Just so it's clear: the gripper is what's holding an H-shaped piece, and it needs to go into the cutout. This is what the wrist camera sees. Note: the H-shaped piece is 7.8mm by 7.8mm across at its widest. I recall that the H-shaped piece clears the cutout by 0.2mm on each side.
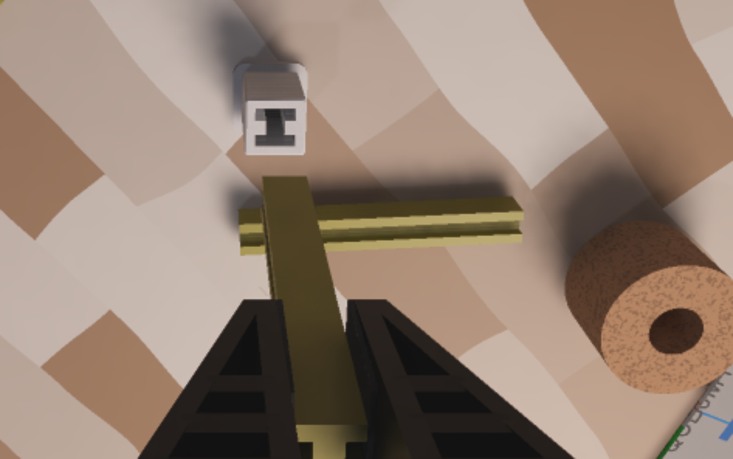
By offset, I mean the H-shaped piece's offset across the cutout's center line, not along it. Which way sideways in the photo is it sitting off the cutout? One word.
left

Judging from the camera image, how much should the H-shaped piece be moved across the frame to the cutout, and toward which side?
0.7 mm toward the right

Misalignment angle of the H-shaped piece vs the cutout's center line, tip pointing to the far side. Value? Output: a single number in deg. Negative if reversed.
0

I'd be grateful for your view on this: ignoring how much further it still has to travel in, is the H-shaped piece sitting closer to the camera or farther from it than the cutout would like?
farther

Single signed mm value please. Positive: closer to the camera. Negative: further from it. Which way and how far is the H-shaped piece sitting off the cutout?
-3.5

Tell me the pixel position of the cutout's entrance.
[275, 127]

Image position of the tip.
[283, 196]

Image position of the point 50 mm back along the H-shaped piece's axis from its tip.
[314, 373]

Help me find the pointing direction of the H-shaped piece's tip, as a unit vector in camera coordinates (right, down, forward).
[0.00, -0.31, 0.95]

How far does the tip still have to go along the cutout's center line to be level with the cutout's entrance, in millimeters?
24.6 mm

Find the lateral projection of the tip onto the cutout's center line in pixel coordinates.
[284, 177]

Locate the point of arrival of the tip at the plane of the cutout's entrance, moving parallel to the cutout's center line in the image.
[274, 143]
